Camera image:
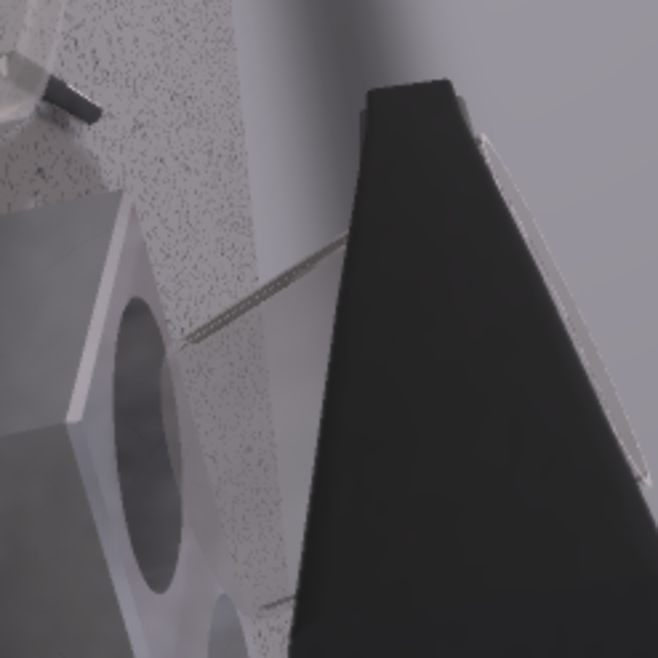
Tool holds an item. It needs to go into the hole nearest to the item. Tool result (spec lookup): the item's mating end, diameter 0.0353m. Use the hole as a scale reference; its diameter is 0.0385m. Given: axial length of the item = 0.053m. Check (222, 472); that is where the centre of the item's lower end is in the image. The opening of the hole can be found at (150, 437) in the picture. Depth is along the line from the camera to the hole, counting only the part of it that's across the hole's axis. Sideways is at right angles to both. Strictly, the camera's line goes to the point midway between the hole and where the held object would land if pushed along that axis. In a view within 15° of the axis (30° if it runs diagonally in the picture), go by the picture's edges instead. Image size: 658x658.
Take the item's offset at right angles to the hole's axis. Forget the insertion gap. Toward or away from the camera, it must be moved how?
Away from the camera

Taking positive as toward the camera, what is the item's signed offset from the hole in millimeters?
+13.1 mm

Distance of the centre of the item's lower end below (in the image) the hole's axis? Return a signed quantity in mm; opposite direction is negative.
6.1

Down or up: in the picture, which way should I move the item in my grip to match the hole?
up

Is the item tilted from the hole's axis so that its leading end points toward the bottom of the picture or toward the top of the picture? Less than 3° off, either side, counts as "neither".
Down
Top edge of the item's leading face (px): (181, 339)
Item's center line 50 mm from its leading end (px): (545, 306)
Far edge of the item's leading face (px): (259, 457)
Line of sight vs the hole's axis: 76°
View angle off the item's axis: 71°
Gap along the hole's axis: 12.9 mm
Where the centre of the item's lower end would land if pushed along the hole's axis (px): (130, 491)
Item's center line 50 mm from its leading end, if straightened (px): (577, 396)
